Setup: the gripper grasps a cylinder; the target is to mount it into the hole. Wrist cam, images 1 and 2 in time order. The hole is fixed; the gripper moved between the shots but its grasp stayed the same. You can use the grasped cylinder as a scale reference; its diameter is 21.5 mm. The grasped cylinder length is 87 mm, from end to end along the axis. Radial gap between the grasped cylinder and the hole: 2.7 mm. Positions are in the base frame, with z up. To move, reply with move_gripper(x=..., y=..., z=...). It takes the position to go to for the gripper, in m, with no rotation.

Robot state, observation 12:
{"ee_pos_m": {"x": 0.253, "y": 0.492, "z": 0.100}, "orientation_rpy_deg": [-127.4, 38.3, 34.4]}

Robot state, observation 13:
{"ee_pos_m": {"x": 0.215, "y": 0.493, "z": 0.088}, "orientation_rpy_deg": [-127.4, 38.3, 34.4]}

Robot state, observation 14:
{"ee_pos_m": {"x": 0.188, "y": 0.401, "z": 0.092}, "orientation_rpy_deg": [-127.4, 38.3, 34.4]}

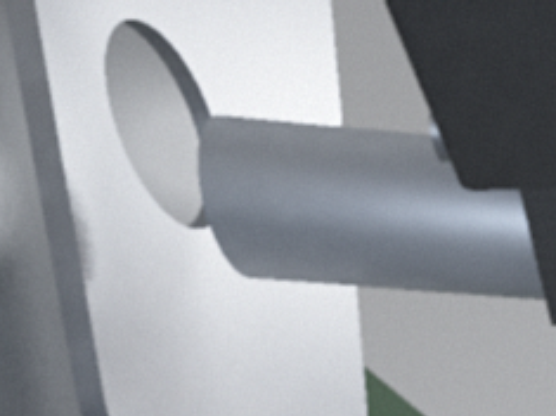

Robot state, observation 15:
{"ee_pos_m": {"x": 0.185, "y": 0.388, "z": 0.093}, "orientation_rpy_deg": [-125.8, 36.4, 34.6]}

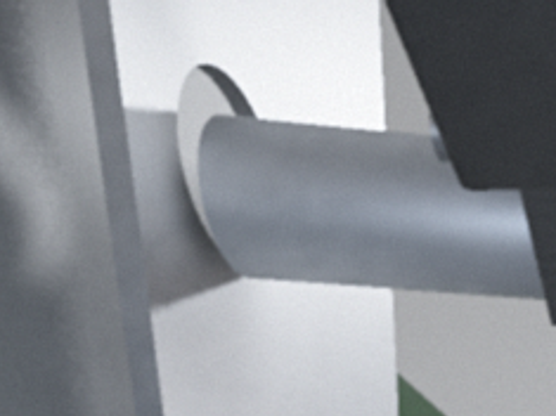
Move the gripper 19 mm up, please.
move_gripper(x=0.185, y=0.388, z=0.112)
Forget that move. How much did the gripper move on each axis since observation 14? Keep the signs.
{"x": -0.003, "y": -0.013, "z": 0.001}
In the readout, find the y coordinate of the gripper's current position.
0.388
